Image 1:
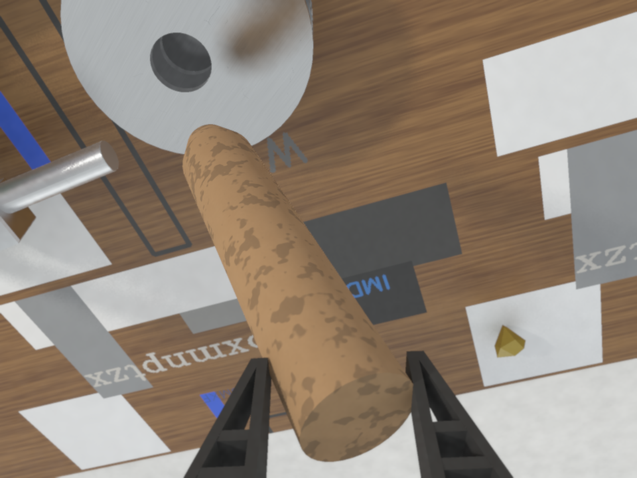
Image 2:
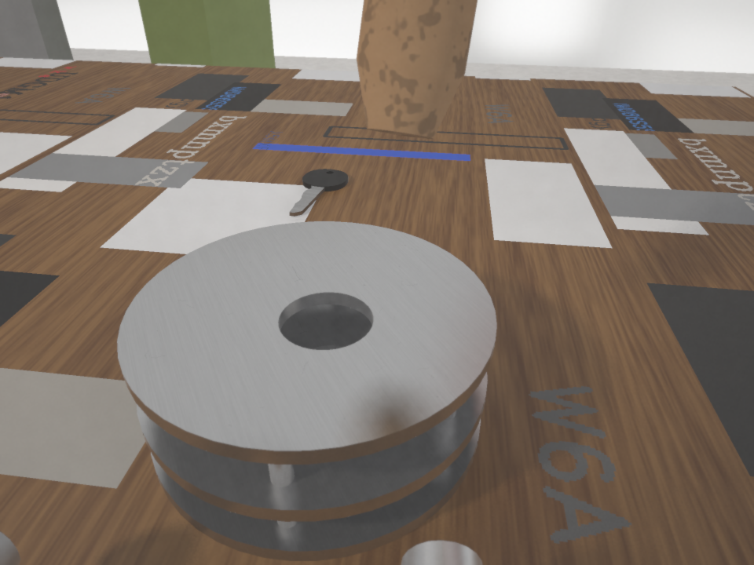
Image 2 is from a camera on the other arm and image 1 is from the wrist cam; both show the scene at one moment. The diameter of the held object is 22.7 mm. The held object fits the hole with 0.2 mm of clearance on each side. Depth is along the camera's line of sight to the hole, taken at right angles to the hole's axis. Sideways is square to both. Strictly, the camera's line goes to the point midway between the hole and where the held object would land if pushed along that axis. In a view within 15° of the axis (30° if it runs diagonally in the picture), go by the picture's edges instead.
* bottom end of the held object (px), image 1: (209, 144)
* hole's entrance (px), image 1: (181, 63)
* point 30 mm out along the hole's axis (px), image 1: (164, 96)
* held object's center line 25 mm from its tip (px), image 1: (228, 180)
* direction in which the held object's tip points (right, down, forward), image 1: [-0.38, -0.55, 0.75]
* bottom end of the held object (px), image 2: (400, 133)
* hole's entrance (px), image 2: (326, 319)
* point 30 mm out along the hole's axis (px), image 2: (320, 206)
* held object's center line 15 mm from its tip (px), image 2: (411, 59)
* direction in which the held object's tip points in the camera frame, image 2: [-0.14, 0.96, 0.23]
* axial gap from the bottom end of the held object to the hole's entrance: 43 mm
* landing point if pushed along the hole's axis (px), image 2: (394, 298)
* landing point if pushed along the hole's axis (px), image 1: (224, 91)
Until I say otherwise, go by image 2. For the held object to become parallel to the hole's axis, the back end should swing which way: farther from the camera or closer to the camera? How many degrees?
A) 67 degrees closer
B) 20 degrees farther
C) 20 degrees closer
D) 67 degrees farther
C
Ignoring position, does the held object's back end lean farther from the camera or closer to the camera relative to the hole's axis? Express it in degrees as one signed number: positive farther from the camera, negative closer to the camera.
20
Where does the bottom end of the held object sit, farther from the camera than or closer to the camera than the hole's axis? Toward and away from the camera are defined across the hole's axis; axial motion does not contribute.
farther
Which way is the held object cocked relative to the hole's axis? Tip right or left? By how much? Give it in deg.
8 degrees left
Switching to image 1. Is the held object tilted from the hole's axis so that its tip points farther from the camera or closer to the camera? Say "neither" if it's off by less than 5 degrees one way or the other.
farther
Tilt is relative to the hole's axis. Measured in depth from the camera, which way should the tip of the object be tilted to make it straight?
Toward the camera
